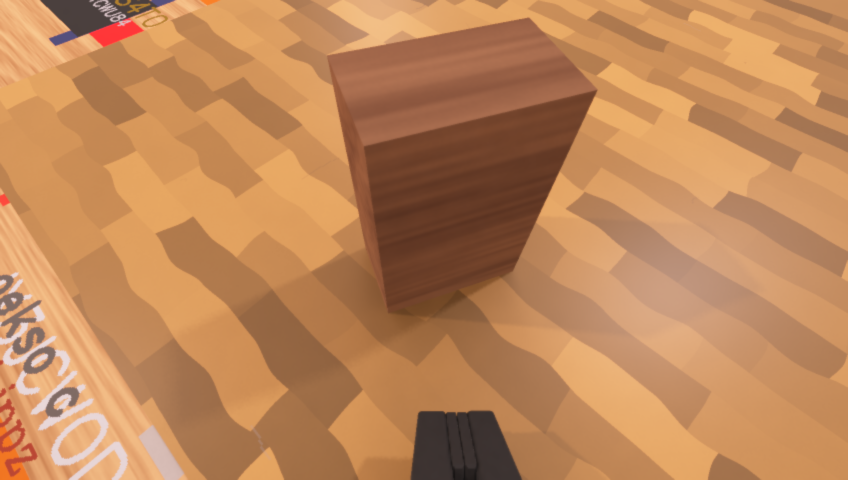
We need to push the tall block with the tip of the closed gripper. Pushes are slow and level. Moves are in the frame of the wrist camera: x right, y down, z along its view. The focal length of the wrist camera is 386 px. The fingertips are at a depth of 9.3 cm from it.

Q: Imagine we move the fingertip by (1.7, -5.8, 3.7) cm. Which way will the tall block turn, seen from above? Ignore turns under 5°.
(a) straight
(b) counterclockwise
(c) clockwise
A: b
